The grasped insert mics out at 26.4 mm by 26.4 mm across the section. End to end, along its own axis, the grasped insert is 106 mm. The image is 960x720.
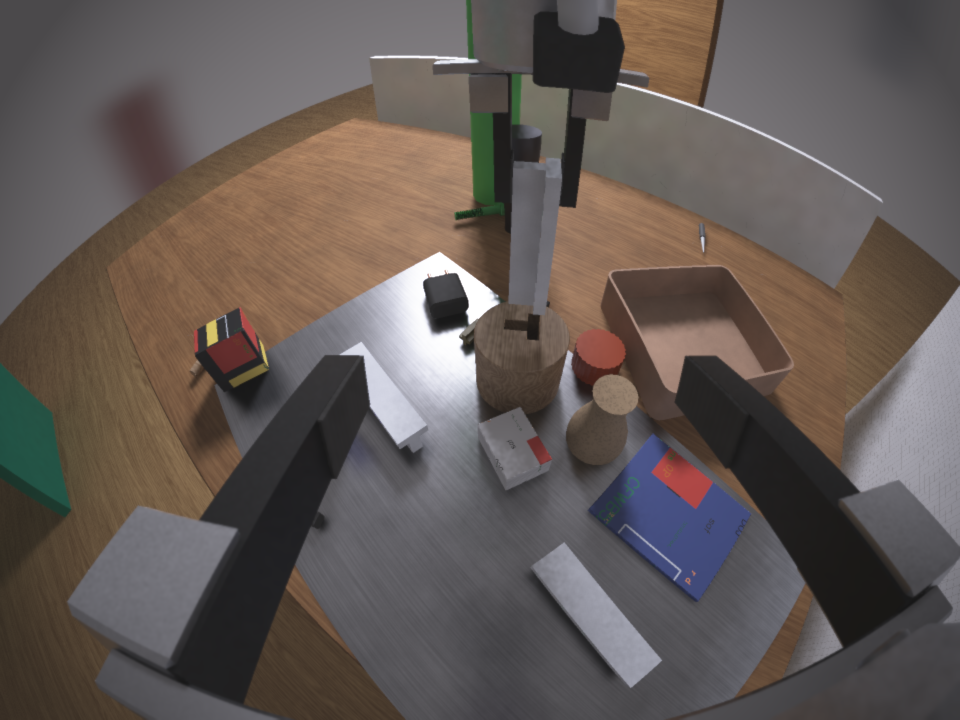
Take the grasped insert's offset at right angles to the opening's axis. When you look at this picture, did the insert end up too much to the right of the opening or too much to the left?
right
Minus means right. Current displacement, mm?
-2.1 mm
